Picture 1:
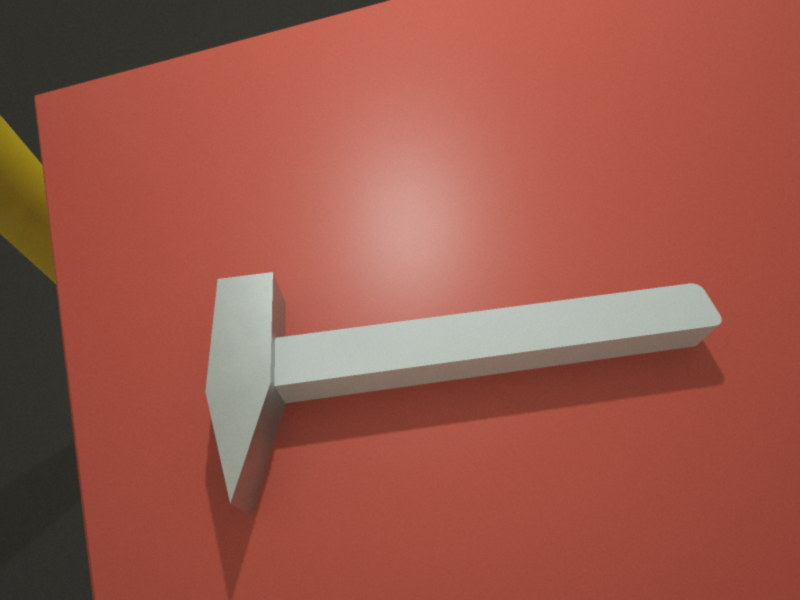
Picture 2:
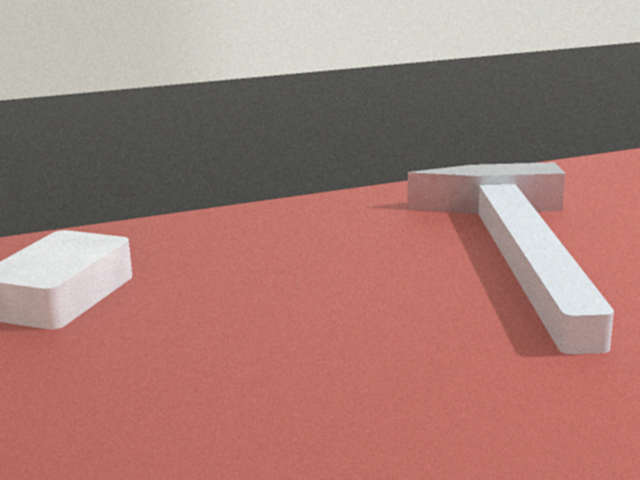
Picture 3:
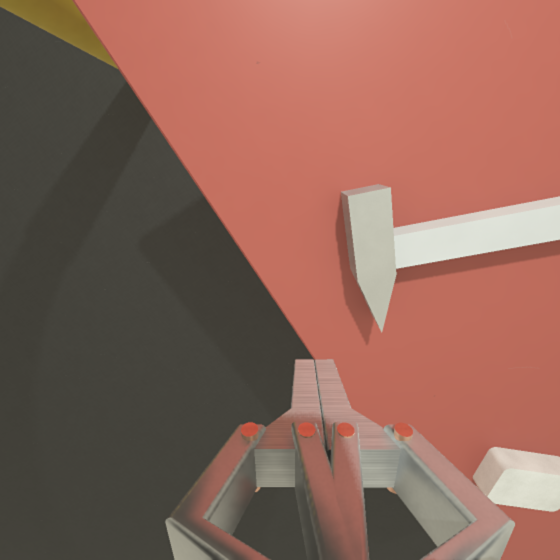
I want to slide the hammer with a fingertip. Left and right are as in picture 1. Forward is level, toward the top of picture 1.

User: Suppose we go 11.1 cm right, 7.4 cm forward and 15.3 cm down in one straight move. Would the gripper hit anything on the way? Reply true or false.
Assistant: false
